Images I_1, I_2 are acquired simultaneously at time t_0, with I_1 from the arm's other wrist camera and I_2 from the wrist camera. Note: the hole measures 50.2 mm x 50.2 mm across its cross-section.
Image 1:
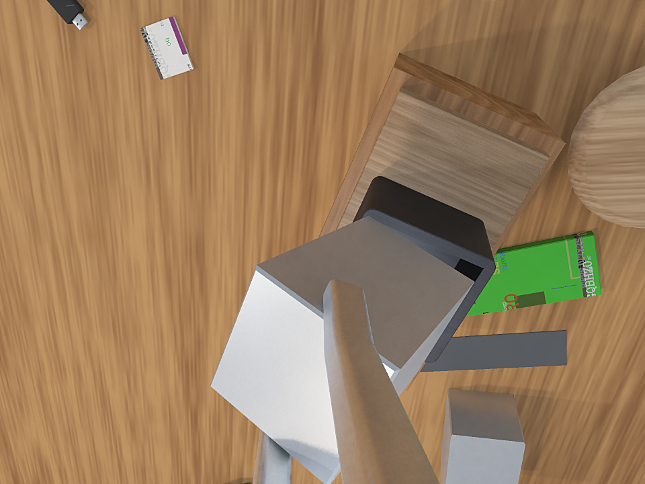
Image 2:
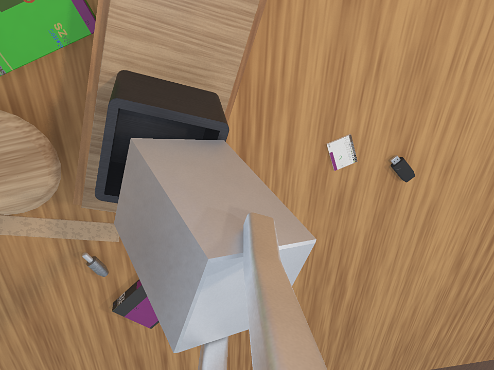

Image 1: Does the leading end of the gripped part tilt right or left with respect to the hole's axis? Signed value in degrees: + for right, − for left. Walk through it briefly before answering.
Leading end at [393, 295]
50 mm back along its center line: [337, 342]
If it were straight, that would be at [386, 372]
The difference has a component of 52.0 px left
At about 3.03 px/mm, that's 52.0 / 3.03 = 17.2 mm
Its back end leans asin(17.2 / 50) = 20° that way, so its leading end points right
=> 20

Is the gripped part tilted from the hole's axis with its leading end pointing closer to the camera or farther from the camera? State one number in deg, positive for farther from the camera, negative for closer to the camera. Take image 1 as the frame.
9

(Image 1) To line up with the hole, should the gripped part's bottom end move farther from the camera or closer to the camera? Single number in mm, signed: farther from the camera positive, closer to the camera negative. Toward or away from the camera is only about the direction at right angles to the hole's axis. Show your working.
Image 1: leading end at [393, 295], hole at [402, 291]
Image 2: leading end at [169, 180], hole at [160, 163]
Let g be the gap along the axis, d the offset away from image 1's camera, and s the offset to the right in image 1
s ≈ -3.4 mm
In image 1 it looks 1.9 mm out along the axis: 0.5 g + 0.86 d + 0.01 s = 1.9
In image 2 it looks 8.6 mm out along the axis: 0.5 g - 0.86 d + 0.15 s = 8.6
Solving: g = 11.0 mm, d = -4.2 mm
=> 4.2

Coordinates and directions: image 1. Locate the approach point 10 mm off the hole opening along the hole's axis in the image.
[401, 303]

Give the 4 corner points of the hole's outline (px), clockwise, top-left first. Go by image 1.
[373, 219], [483, 268], [428, 354], [328, 311]

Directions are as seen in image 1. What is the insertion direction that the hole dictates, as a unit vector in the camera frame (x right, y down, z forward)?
[0.17, -0.42, 0.89]

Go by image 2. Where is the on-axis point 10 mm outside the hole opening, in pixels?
[160, 173]

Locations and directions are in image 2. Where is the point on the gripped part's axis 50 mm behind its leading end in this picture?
[214, 247]

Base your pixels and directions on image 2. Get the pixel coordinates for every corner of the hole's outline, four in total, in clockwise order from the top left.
[118, 108], [220, 130], [195, 208], [103, 194]

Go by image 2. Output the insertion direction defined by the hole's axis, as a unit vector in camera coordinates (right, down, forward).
[-0.18, -0.54, 0.82]

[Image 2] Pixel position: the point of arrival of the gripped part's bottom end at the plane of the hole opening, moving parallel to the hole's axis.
[168, 169]

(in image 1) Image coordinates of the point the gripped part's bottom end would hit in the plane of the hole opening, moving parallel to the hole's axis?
[395, 281]

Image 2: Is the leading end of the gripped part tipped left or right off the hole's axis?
Left

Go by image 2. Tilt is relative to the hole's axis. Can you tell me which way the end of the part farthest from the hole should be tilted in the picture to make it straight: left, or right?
Left
